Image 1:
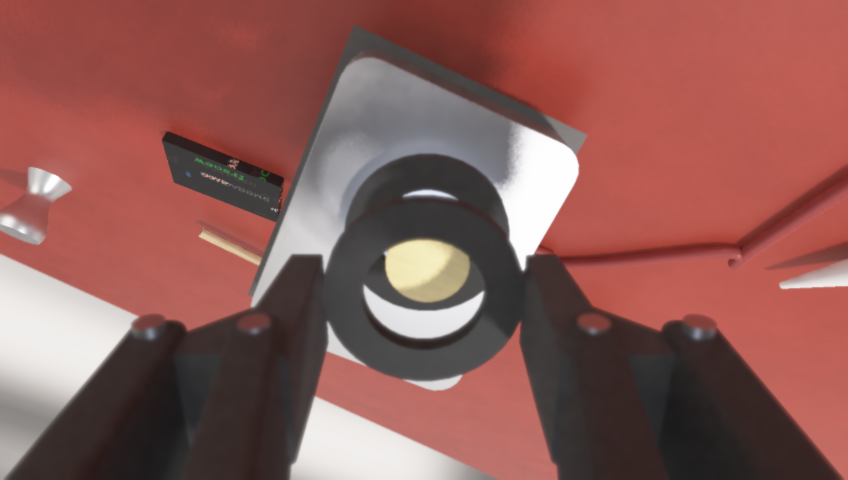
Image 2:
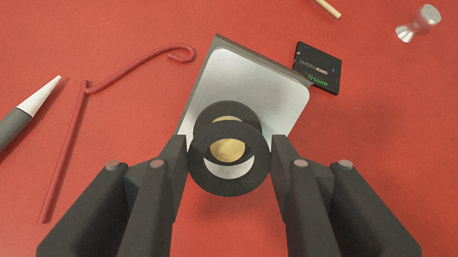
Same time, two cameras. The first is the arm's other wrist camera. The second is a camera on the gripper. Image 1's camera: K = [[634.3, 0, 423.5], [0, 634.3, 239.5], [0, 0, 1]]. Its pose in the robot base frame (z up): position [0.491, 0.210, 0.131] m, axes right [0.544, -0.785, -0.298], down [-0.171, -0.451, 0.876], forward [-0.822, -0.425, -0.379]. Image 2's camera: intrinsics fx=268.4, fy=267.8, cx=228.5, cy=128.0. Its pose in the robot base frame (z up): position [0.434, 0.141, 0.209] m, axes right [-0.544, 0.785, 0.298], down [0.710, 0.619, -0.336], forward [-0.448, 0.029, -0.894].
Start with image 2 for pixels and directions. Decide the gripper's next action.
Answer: It's lined up and straight, so push it straight on.
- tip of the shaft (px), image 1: (427, 265)
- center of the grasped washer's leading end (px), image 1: (423, 286)
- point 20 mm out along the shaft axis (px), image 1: (428, 313)
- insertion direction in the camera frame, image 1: [0.00, -0.40, 0.92]
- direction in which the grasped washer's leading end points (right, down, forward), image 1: [0.00, -0.40, 0.92]
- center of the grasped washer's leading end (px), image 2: (229, 157)
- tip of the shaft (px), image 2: (227, 146)
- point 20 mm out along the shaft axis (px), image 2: (227, 167)
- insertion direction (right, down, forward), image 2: [0.00, -0.38, 0.92]
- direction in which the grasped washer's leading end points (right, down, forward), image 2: [0.00, -0.38, 0.92]
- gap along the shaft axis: 10.4 mm
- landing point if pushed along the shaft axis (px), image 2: (229, 147)
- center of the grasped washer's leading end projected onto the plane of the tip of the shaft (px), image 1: (423, 263)
